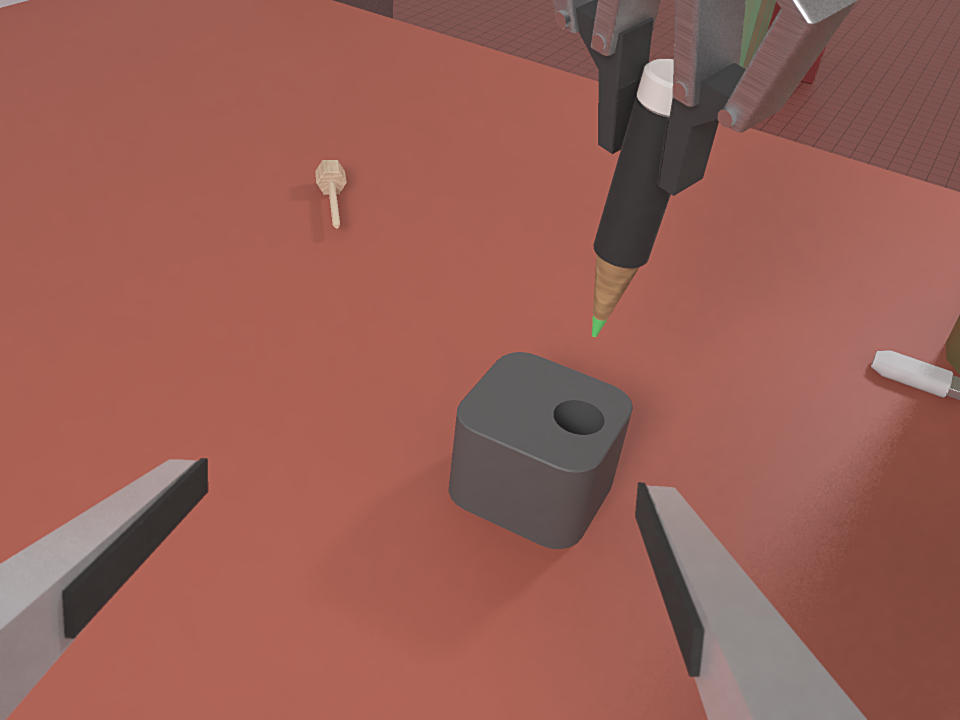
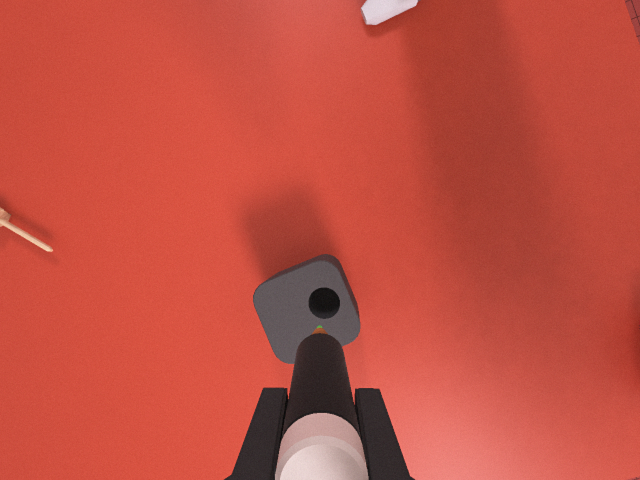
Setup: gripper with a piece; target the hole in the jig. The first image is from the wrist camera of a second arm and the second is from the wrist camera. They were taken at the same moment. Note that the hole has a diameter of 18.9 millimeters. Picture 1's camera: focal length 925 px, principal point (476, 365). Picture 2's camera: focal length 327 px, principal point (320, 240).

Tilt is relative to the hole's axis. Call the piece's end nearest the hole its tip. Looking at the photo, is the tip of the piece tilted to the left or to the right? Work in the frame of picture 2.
To the left.
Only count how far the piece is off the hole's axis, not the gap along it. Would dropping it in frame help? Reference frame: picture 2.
No
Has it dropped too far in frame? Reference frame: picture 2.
Yes
